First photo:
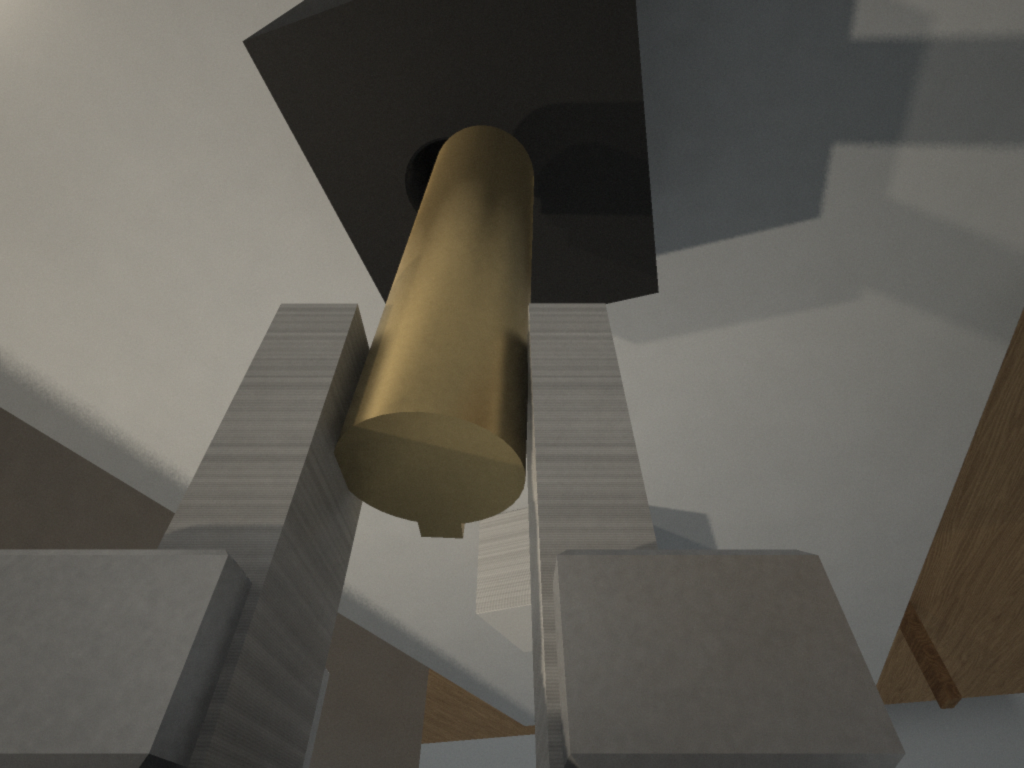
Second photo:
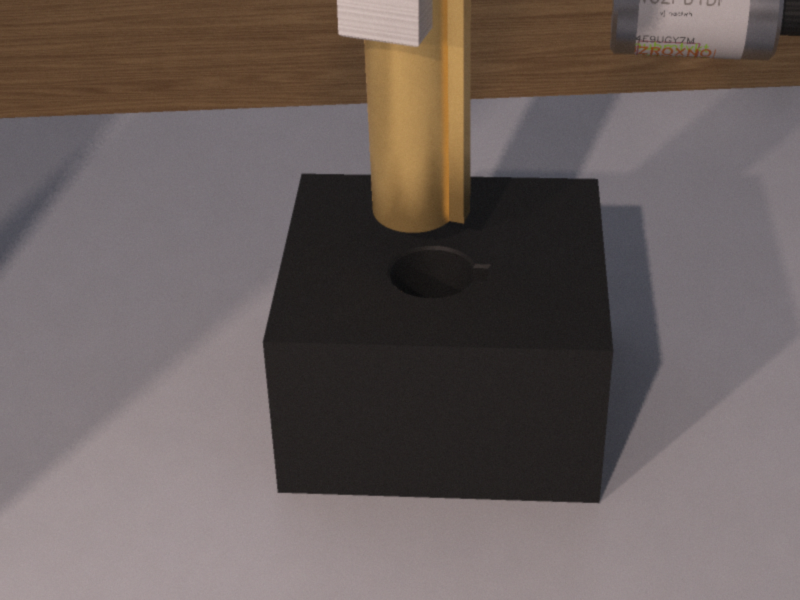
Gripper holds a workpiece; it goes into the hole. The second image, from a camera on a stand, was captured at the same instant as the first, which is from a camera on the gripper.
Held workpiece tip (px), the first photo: (484, 178)
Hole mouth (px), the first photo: (452, 187)
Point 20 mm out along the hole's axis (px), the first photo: (446, 222)
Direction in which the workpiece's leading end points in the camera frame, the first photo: [0.05, -0.73, 0.69]
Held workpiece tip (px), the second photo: (414, 207)
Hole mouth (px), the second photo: (432, 271)
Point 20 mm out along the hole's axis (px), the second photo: (431, 213)
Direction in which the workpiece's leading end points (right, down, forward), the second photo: [0.03, 0.77, 0.63]
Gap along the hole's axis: 14.3 mm
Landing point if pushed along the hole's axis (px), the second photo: (414, 248)
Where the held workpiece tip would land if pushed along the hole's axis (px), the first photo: (486, 155)
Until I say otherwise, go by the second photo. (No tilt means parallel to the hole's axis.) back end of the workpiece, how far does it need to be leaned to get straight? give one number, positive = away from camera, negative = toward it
+2°
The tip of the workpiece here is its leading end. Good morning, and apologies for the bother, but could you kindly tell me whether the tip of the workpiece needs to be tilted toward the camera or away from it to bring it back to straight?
Toward
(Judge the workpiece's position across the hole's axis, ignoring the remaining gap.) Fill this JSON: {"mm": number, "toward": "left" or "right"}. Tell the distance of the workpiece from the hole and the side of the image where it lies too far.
{"mm": 4.9, "toward": "left"}
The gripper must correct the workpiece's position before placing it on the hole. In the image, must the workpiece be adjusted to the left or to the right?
To the right
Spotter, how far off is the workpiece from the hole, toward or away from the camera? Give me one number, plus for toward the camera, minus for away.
-11.7 mm
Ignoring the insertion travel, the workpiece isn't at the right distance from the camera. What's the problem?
It's too far from the camera.
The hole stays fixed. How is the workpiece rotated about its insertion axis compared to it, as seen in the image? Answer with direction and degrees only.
clockwise 16 degrees
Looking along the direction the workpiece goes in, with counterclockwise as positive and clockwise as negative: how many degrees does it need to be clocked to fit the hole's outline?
16°
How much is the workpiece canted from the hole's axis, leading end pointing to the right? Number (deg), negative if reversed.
1
